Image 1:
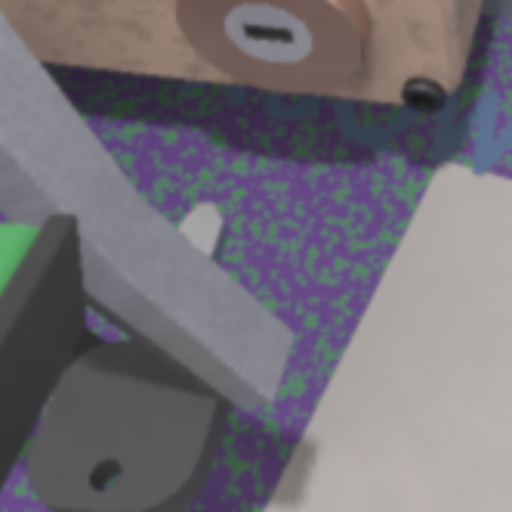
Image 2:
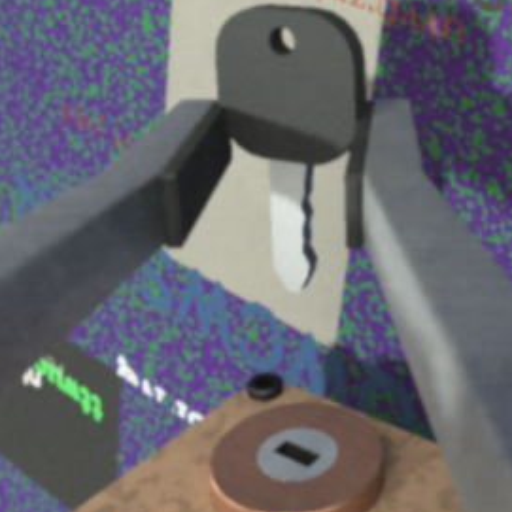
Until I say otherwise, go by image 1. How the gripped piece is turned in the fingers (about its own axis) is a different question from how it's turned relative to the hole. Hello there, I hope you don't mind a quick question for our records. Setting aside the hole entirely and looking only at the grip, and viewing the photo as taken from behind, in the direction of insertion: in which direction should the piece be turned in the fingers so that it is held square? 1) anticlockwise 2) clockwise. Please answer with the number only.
1

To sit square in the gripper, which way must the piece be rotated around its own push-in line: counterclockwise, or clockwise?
It must be rotated counterclockwise, by 21.5 degrees.

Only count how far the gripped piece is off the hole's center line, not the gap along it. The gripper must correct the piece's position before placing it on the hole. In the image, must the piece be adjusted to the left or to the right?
To the left

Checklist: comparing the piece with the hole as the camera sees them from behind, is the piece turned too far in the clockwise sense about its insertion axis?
No

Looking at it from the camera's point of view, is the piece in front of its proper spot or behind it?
behind
